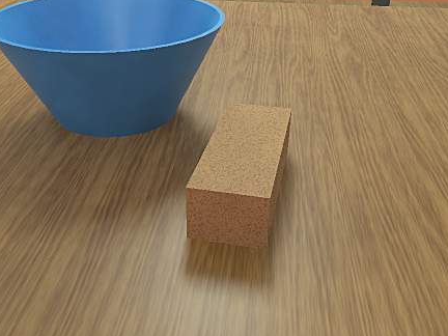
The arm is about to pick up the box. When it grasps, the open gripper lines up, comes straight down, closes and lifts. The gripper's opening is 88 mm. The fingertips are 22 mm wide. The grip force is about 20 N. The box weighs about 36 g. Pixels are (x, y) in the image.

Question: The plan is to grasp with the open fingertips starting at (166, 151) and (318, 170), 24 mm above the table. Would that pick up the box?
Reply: Yes.
